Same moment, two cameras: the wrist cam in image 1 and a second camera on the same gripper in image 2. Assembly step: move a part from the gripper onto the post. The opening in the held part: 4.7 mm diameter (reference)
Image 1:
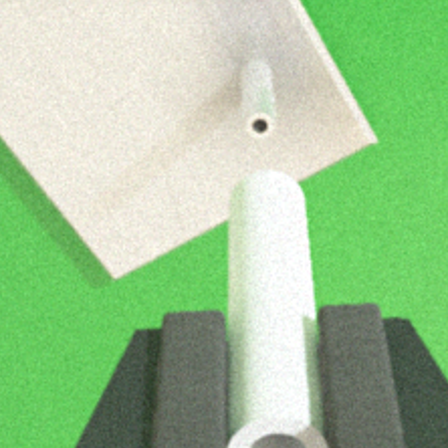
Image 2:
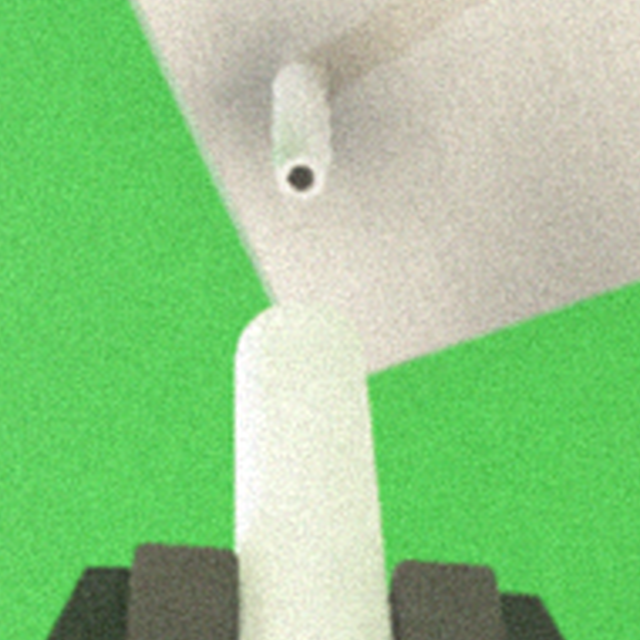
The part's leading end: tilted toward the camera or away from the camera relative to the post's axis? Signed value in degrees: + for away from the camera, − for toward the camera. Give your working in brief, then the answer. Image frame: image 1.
If it were straight, the part would be seen about 29° from end-on
It's seen about 30° from end-on
Its back end leans 30 - 29 = 1° away from the camera, so its leading end points toward the camera
Final answer: -1
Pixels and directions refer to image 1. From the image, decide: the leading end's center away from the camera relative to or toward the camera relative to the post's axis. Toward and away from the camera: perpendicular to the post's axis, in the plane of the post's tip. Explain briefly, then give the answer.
Image 1: leading end at (266, 202), post at (260, 126)
Image 2: leading end at (300, 355), post at (301, 178)
Let g be the gap along the axis, d the offset away from image 1's camera, and s the offset to the right in image 1
s ≈ 0.0 mm
In image 1 it looks 8.0 mm out along the axis: 0.42 g + 0.91 d = 8.0
In image 2 it looks 10.9 mm out along the axis: 0.43 g - 0.9 d - 0.05 s = 10.9
Solving: g = 22.3 mm, d = -1.5 mm
Final answer: toward
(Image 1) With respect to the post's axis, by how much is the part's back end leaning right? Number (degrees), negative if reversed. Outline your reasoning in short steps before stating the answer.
Leading end at (266, 202)
30 mm back along its center line: (274, 381)
If it were straight, that would be at (281, 374)
The difference has a component of 7.7 px left
At about 11.75 px/mm, that's 7.7 / 11.75 = 0.7 mm
Its back end leans asin(0.7 / 30) = 1° that way, so its leading end points right
Final answer: -1
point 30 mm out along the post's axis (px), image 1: (271, 252)
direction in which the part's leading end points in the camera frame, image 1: [-0.03, -0.63, 0.77]
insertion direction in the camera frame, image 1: [-0.05, -0.61, 0.79]
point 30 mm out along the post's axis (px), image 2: (301, 402)
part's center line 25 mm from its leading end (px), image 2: (311, 592)
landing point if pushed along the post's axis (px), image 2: (300, 197)
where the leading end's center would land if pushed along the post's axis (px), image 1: (258, 114)
